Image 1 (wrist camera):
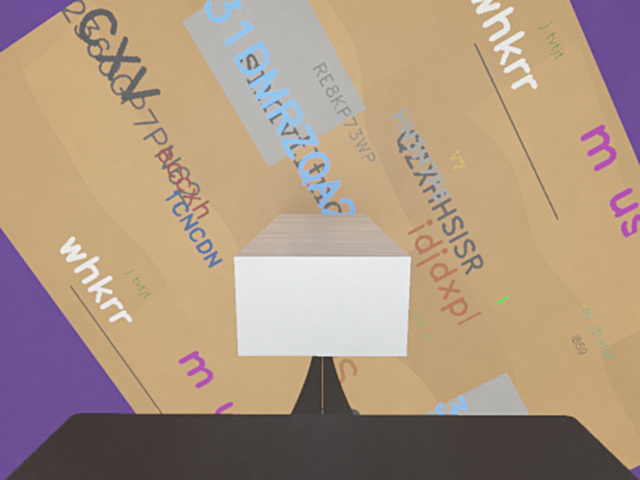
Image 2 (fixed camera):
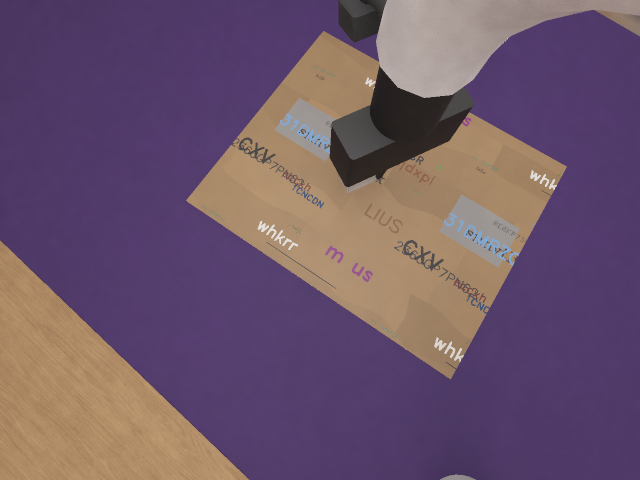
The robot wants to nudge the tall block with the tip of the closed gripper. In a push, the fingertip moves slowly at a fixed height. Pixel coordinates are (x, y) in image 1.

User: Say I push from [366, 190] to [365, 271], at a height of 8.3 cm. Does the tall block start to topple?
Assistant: Yes
